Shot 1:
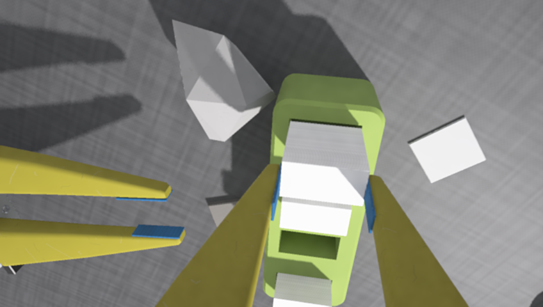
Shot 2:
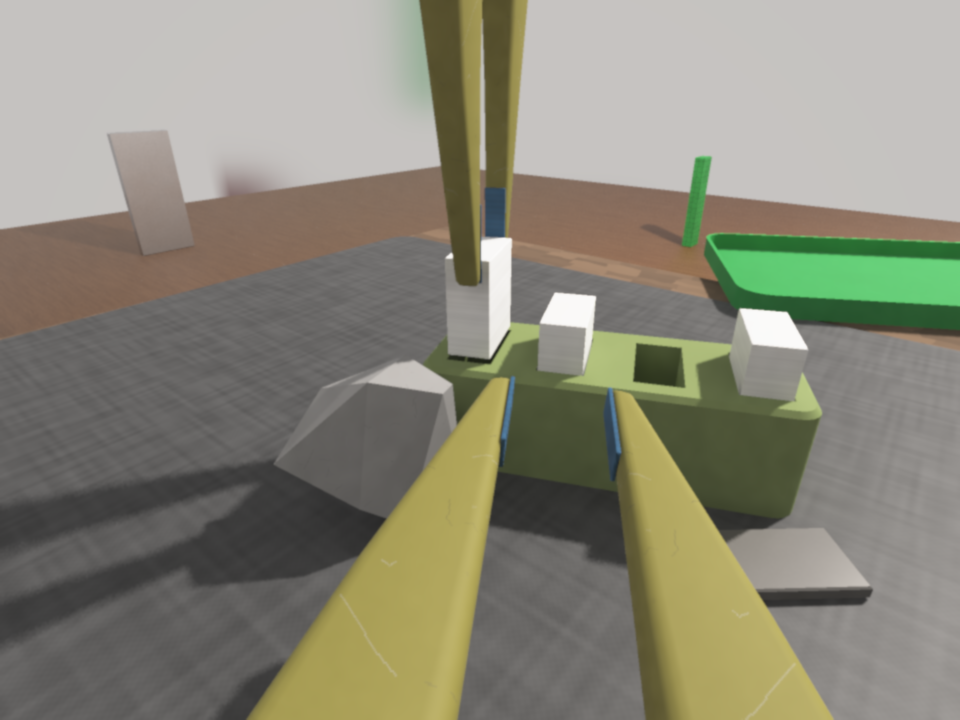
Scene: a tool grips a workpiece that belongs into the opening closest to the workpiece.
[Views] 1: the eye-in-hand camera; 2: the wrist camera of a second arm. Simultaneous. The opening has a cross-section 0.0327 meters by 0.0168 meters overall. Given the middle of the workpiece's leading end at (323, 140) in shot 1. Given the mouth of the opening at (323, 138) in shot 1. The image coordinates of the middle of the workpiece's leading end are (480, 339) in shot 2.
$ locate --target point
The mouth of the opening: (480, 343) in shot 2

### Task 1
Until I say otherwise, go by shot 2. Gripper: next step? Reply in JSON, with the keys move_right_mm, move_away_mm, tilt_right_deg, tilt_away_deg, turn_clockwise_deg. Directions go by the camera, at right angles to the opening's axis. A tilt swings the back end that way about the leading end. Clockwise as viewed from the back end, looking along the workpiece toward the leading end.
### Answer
{"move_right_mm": 0.0, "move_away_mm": -0.1, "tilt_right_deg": 0, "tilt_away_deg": 0, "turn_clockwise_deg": 0}
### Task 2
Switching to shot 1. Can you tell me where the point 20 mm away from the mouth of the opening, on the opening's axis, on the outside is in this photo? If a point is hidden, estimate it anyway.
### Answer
(323, 160)
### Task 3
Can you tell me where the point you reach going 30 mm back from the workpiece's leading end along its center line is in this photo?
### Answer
(323, 175)
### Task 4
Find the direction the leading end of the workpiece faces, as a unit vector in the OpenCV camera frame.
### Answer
[0.13, -0.48, 0.86]
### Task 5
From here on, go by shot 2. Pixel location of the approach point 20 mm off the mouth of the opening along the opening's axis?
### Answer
(480, 294)
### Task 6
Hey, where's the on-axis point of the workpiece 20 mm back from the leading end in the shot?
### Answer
(480, 290)
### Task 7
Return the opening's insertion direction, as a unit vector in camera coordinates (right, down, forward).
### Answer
[0.01, 0.90, 0.44]
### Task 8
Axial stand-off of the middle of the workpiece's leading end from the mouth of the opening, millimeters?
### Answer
1.7 mm
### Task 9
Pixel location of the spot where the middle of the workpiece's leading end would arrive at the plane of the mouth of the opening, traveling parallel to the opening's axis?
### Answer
(480, 343)
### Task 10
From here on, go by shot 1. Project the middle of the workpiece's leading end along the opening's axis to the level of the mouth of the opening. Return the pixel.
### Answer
(323, 138)
